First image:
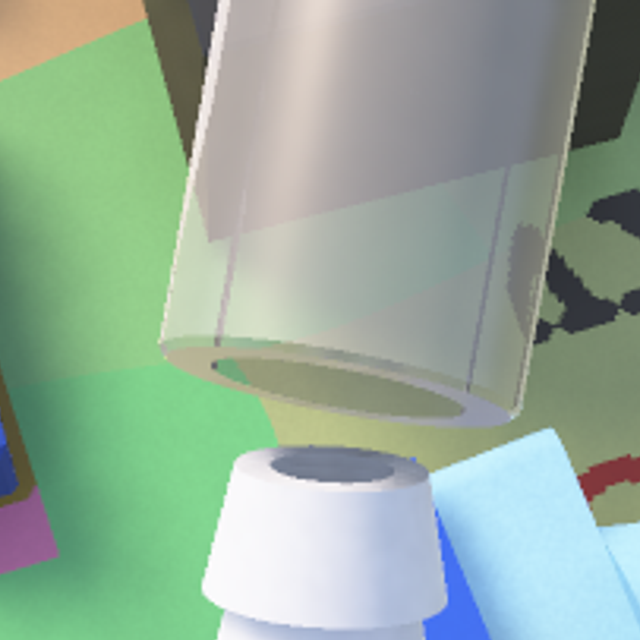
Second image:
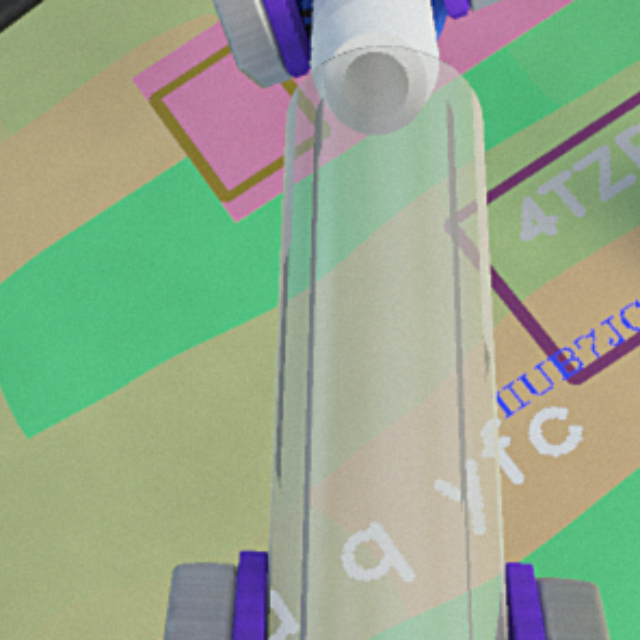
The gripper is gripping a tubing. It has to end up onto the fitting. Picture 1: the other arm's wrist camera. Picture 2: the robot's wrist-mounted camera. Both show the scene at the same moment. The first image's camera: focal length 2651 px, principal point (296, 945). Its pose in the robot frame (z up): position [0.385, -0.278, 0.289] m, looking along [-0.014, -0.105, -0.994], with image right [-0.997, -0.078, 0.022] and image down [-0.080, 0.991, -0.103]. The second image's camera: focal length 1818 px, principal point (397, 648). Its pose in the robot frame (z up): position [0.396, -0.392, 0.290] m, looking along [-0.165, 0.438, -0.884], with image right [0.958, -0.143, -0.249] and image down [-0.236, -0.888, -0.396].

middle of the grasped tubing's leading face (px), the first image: (338, 388)
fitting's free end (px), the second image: (376, 84)
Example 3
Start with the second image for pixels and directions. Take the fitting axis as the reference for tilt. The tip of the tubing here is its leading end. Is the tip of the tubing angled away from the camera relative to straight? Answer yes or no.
no
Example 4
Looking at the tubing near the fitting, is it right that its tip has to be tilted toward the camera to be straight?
No
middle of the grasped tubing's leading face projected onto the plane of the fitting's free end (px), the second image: (383, 112)
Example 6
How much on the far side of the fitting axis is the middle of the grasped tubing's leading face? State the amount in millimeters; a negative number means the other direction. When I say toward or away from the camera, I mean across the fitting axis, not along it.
1.9
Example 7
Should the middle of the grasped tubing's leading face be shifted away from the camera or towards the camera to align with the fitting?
towards
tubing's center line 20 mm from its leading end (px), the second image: (385, 345)
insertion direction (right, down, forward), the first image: [-0.05, 0.92, 0.40]
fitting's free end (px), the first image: (332, 467)
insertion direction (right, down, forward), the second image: [-0.03, -0.57, 0.82]
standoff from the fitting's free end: 2.4 mm
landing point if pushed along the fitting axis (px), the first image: (334, 455)
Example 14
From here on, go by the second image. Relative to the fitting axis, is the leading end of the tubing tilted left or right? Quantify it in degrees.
2.2 deg right
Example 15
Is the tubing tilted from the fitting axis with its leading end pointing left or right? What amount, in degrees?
2.2 deg right
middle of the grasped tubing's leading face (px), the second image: (384, 124)
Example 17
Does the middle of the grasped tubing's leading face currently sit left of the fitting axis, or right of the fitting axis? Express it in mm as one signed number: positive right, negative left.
0.4
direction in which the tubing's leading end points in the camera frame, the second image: [-0.01, -0.83, 0.56]
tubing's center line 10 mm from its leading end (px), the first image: (388, 109)
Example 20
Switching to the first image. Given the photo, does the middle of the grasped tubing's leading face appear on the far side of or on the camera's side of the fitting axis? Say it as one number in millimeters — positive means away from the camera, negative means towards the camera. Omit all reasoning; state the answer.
2.0
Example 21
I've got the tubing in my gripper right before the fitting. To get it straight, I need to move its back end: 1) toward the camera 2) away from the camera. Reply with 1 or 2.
1
